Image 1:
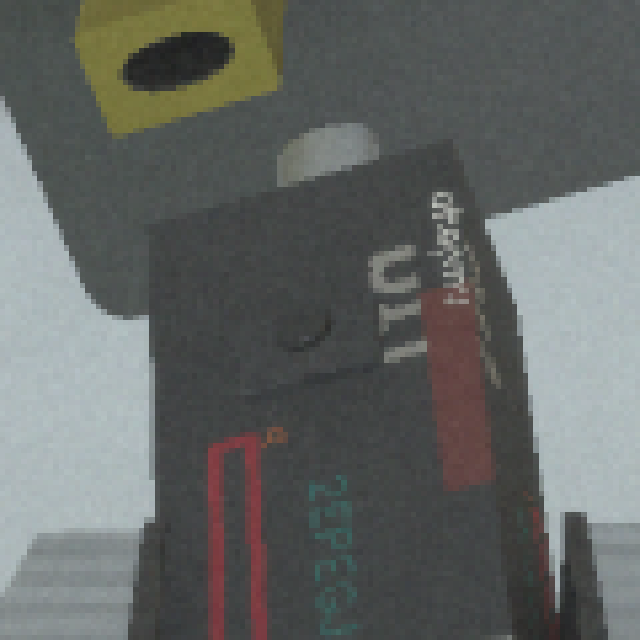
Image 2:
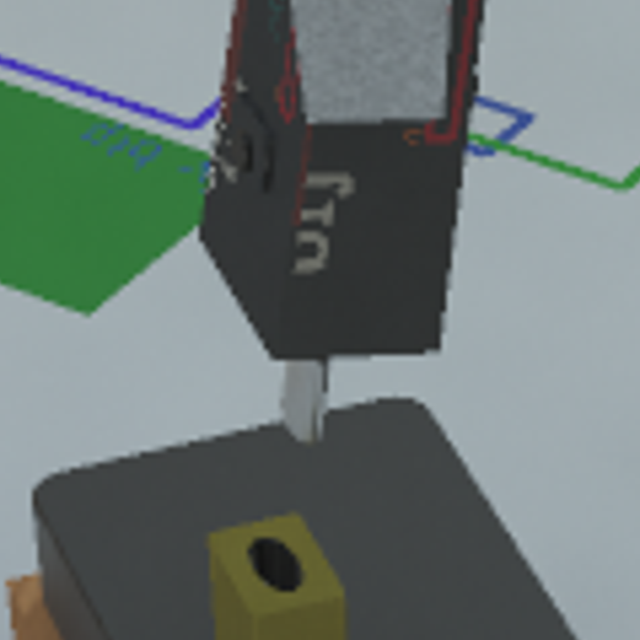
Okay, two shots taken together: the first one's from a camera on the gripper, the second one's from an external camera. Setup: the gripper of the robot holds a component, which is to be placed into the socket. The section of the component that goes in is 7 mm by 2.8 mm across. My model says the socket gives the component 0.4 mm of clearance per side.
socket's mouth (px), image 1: (177,61)
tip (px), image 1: (326,142)
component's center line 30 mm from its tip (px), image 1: (353,489)
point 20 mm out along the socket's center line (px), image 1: (155,211)
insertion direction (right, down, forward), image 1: [0.00, -0.34, 0.94]
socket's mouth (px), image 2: (275,564)
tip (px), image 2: (299,424)
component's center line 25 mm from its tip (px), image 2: (337,154)
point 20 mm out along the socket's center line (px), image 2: (262,360)
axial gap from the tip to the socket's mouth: 6.8 mm
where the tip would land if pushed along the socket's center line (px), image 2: (303,491)
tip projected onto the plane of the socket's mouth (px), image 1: (326,94)

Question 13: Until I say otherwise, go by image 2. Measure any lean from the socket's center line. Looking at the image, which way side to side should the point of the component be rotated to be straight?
Right

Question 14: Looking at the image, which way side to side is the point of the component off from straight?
Left

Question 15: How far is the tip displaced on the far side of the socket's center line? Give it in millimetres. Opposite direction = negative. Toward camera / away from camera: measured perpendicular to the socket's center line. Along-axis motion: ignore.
10.2

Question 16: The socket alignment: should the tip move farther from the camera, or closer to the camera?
closer

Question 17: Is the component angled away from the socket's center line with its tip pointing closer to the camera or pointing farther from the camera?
closer

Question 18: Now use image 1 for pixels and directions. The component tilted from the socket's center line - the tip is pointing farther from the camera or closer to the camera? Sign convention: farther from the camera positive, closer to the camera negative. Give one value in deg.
-10

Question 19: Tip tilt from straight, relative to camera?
10° toward the camera.
